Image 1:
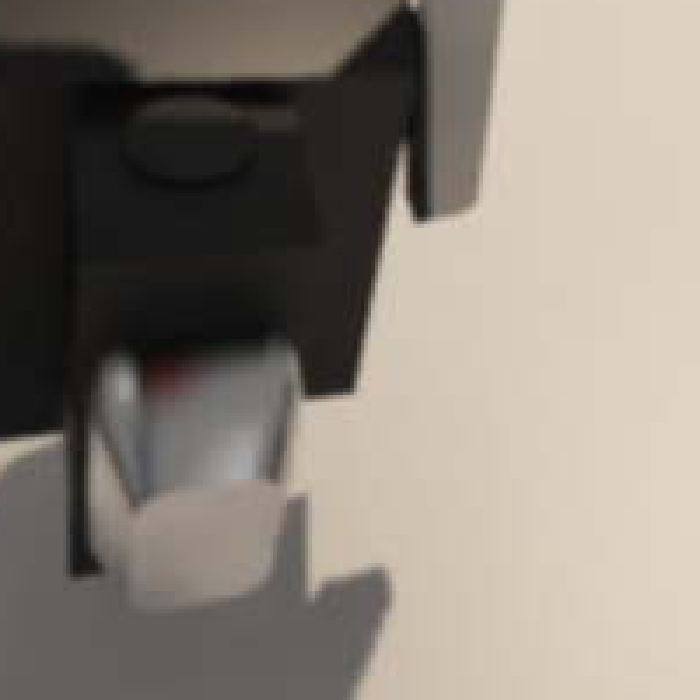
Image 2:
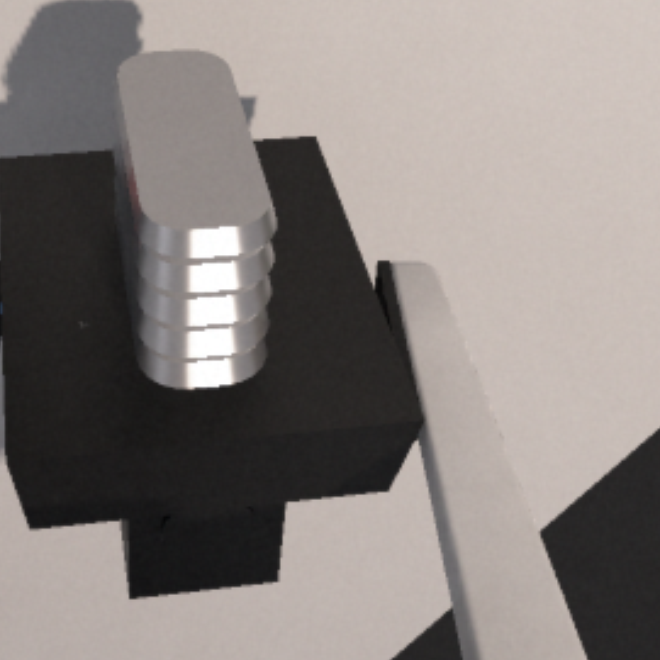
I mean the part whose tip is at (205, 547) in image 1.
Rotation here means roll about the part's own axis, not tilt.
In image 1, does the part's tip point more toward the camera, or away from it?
toward

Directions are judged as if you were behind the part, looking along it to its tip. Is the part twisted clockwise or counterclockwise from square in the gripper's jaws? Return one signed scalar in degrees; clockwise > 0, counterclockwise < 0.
-8

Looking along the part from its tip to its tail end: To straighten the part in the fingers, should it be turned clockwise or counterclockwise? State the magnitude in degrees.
counterclockwise, 8 deg
